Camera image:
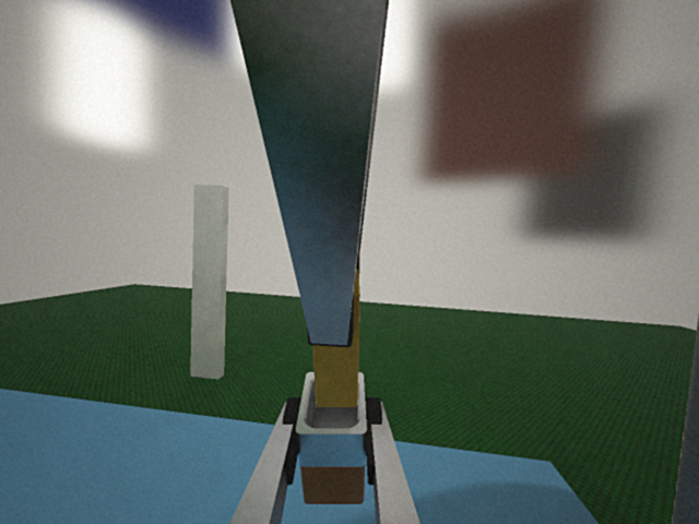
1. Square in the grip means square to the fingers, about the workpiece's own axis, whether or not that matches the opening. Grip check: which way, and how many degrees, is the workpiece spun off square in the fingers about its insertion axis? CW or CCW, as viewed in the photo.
CCW 5.3°
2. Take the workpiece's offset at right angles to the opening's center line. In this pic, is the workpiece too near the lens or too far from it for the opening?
Too near
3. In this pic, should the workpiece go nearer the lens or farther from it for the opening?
Farther
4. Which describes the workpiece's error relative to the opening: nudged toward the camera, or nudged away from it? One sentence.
It's nudged toward the camera.
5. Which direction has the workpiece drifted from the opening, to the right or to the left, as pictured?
It has drifted to the right.
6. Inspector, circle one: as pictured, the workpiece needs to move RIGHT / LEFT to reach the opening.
Left
